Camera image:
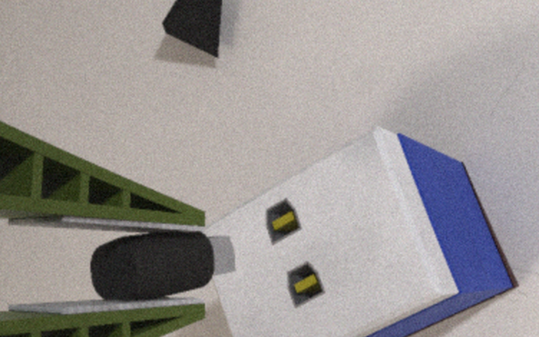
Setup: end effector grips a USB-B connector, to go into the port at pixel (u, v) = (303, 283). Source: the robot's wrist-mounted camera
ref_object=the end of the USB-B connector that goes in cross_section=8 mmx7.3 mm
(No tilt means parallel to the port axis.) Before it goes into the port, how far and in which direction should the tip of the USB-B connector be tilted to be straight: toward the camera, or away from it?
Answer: 2° toward the camera

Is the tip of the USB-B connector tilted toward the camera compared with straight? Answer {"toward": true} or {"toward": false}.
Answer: {"toward": false}

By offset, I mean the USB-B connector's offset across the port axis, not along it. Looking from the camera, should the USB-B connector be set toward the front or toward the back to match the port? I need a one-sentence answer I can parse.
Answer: It should be set toward the front.

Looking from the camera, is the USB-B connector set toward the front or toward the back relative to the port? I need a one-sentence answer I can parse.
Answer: It is set toward the back.

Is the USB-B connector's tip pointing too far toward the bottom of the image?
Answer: No

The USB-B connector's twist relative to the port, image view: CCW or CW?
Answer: CW

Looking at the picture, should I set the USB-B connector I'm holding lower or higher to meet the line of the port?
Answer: lower
